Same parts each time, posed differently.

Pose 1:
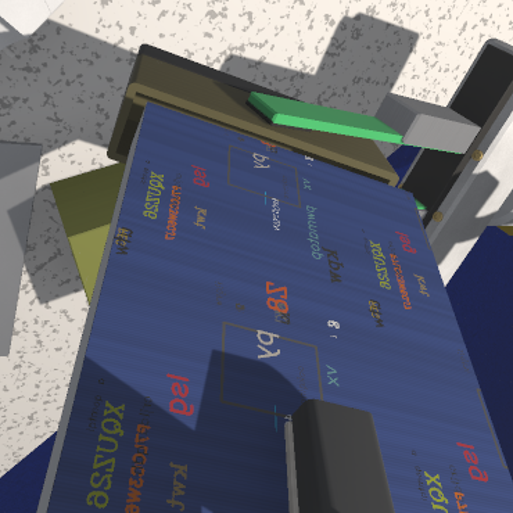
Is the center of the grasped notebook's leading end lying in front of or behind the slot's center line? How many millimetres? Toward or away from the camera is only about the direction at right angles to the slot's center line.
4.2 mm in front
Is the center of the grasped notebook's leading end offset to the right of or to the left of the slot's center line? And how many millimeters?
4.9 mm right
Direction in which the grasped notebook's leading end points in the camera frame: [0.01, -0.63, 0.78]

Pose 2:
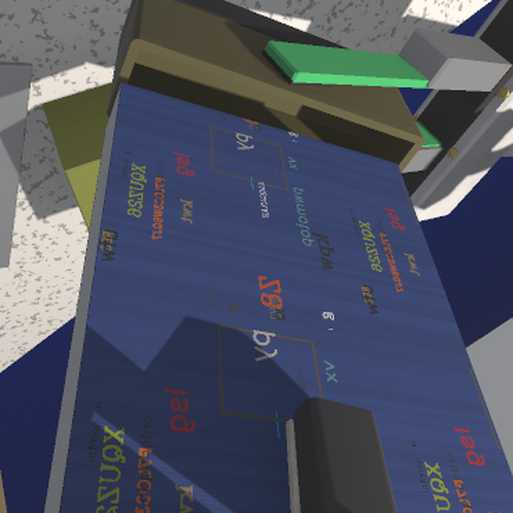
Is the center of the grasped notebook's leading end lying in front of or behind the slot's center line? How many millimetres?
1.1 mm behind
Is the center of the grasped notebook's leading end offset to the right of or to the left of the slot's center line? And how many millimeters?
5.3 mm left
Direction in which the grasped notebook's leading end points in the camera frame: [-0.05, -0.70, 0.71]

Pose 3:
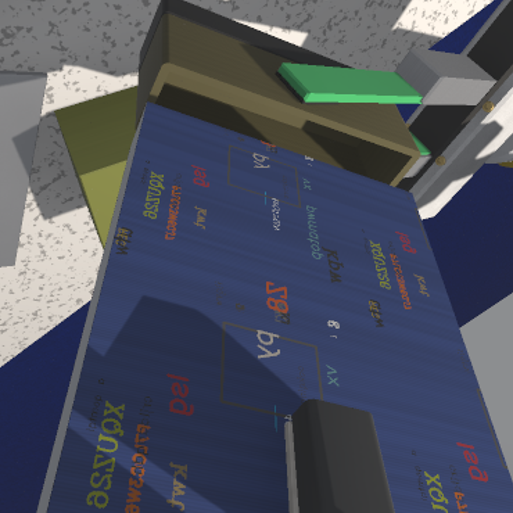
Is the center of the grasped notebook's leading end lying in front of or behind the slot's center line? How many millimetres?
3.9 mm in front
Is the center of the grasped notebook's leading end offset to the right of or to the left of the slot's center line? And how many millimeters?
5.2 mm left
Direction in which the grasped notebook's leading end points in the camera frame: [0.01, -0.63, 0.78]

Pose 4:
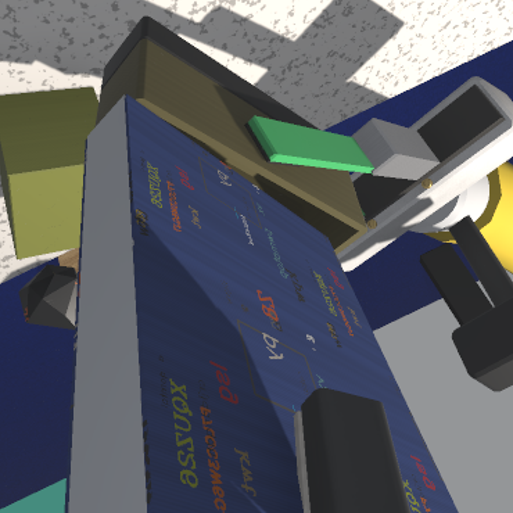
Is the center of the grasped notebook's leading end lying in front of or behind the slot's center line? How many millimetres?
5.6 mm in front
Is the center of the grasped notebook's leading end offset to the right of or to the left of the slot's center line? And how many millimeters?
6.7 mm left
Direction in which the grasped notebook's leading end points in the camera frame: [-0.18, -0.56, 0.81]

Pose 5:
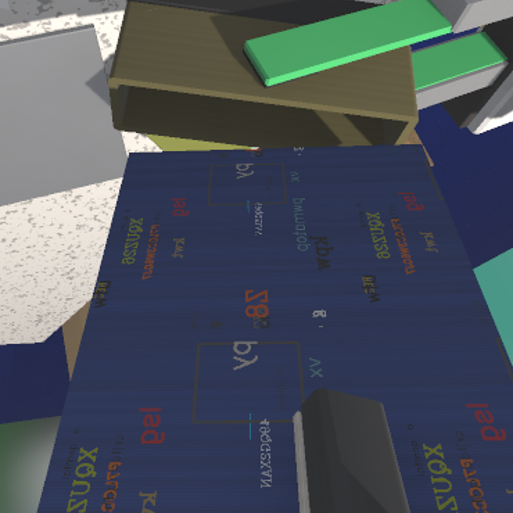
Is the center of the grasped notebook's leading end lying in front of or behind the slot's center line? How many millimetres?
0.8 mm behind
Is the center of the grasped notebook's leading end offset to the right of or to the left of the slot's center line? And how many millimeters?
5.1 mm right
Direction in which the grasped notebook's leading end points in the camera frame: [0.01, -0.63, 0.78]

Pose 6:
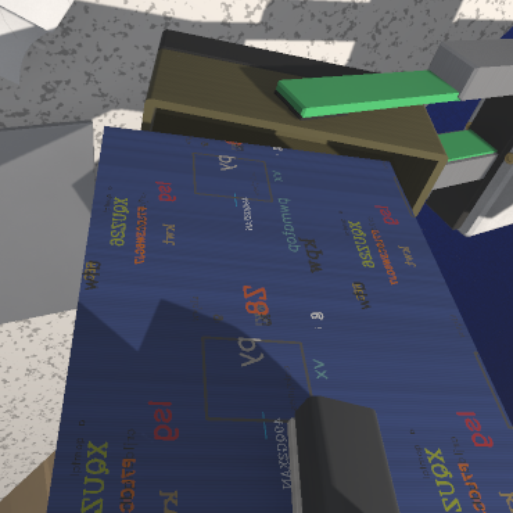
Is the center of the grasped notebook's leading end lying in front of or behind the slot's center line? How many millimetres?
4.0 mm in front
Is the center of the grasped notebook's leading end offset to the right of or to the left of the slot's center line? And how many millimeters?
13.5 mm left
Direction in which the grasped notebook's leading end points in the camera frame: [-0.08, -0.64, 0.76]

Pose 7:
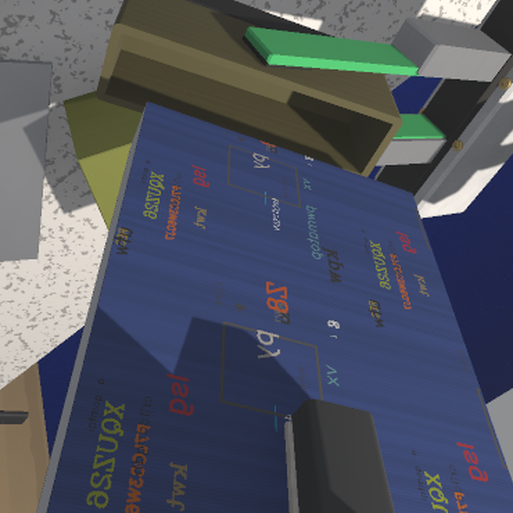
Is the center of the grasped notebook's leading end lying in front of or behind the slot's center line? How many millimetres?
11.3 mm behind
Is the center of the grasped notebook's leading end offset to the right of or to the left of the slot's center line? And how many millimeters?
6.2 mm right
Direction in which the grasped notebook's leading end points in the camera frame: [0.01, -0.63, 0.78]

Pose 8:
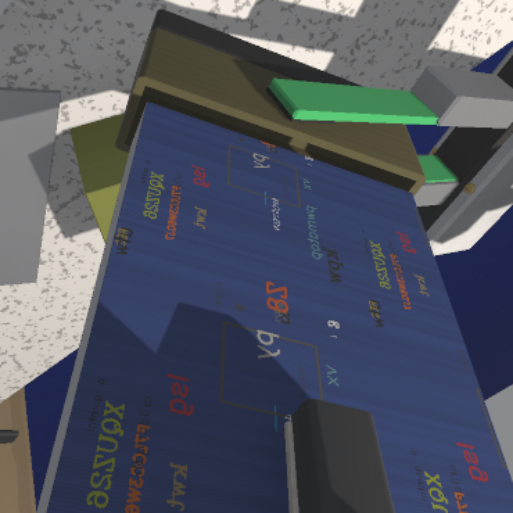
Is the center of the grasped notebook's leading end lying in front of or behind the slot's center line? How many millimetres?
0.0 mm
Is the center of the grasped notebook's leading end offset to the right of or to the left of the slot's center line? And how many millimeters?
0.0 mm
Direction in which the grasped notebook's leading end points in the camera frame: [0.01, -0.63, 0.78]
